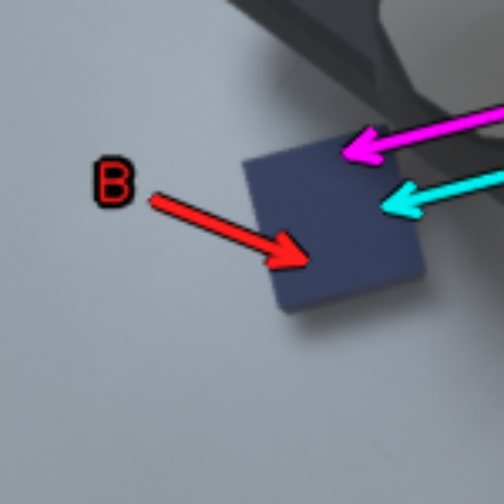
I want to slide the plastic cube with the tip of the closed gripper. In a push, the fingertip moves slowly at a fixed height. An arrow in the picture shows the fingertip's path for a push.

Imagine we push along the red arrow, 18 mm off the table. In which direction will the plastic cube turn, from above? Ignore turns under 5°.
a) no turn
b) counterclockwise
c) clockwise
b
